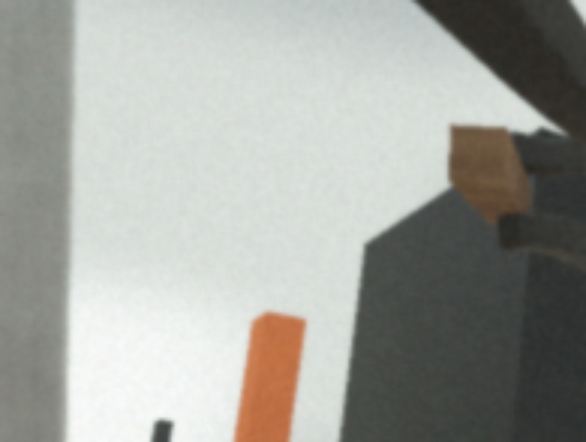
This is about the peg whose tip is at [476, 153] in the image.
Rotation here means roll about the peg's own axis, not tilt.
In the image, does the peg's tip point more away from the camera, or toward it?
toward
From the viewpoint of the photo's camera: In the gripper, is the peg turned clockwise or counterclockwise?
clockwise
